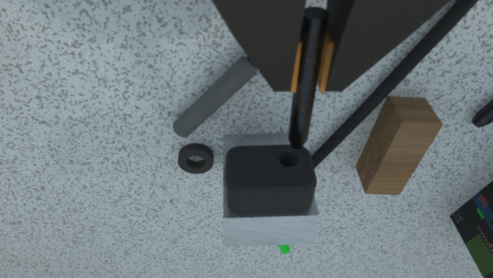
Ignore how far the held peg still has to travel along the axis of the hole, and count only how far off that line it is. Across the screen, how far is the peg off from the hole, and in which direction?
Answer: 3 mm to the right
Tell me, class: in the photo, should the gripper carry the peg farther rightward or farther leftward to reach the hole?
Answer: It should carry it farther leftward.
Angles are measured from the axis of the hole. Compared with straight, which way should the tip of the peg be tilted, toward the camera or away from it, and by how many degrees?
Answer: Toward the camera, 3°
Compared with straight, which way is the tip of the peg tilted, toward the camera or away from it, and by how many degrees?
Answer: Away from the camera, 3°
